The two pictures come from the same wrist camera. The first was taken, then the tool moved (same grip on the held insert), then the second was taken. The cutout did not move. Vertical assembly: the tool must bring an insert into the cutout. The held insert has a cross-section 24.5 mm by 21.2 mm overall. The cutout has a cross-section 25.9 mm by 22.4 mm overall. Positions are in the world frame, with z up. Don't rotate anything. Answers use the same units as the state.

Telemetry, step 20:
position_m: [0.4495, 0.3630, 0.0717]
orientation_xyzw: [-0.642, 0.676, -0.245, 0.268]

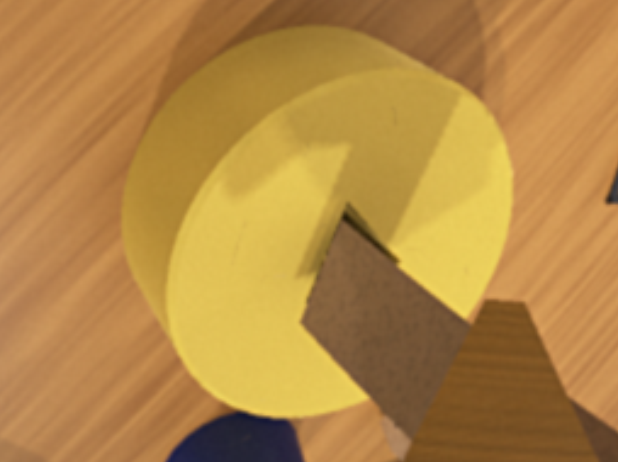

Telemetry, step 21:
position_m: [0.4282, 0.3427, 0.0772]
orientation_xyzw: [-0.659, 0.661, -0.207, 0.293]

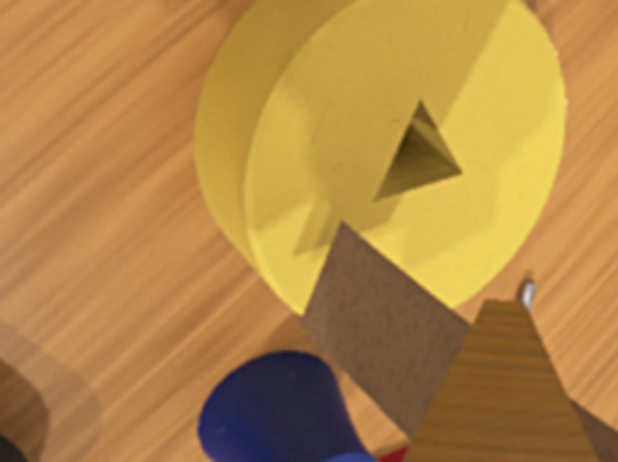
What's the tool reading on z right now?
0.0772

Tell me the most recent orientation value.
[-0.659, 0.661, -0.207, 0.293]

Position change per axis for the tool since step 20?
[-0.0213, -0.0203, 0.0055]
